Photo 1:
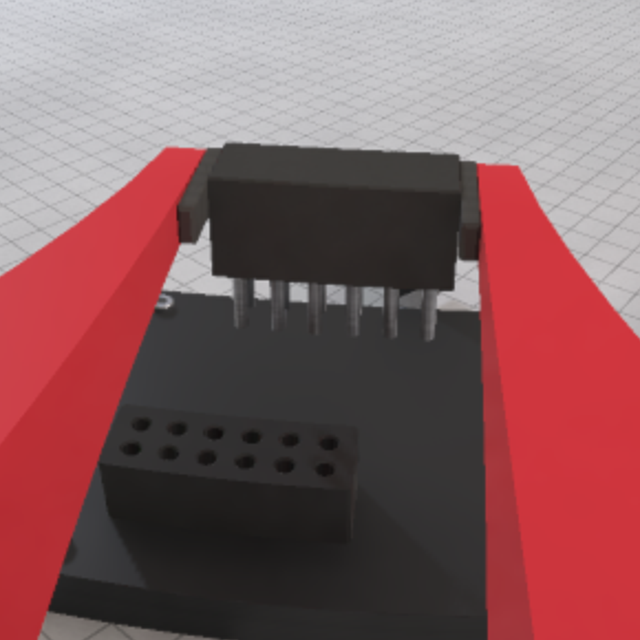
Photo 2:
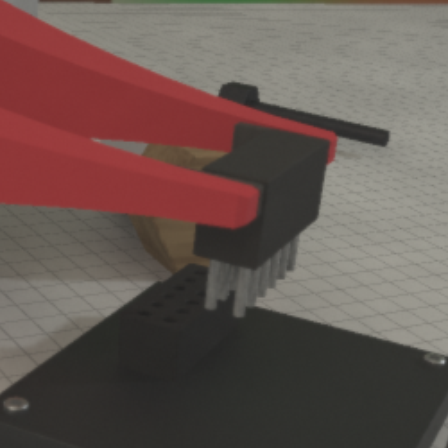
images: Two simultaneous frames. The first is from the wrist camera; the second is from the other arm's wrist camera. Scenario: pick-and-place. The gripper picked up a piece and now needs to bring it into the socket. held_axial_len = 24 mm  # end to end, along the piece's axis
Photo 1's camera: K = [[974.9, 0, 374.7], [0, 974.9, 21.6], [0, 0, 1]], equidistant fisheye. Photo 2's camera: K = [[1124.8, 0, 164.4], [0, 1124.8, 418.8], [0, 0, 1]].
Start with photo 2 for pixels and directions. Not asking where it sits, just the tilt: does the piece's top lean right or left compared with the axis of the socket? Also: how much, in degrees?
0°

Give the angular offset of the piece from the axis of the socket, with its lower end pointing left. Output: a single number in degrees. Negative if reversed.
0

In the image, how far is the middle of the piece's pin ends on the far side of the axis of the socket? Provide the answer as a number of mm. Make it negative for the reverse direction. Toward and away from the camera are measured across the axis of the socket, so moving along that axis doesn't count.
-17.3

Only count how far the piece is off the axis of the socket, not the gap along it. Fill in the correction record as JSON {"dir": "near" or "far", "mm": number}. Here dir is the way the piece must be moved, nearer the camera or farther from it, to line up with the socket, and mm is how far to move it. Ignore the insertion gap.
{"dir": "far", "mm": 17.3}

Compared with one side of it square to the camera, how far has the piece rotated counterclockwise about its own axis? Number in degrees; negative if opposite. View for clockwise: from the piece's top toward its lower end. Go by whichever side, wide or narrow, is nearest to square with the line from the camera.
-18

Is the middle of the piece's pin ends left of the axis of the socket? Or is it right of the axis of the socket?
Right

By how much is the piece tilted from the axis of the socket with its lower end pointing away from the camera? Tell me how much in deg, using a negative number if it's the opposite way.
0

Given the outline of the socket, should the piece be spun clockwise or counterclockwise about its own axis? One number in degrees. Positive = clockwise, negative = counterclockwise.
0
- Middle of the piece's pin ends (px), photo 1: (335, 321)
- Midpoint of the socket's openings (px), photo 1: (229, 446)
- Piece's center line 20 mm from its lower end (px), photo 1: (336, 194)
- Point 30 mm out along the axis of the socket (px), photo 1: (217, 253)
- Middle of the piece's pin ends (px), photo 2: (251, 287)
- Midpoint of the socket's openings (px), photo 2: (185, 294)
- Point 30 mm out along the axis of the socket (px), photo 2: (202, 141)
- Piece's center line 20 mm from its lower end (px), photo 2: (266, 176)
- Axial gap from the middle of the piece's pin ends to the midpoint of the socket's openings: 9.8 mm
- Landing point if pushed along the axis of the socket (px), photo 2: (244, 338)
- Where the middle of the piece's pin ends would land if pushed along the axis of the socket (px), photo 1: (335, 376)

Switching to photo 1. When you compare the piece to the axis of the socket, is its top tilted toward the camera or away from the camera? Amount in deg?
0°
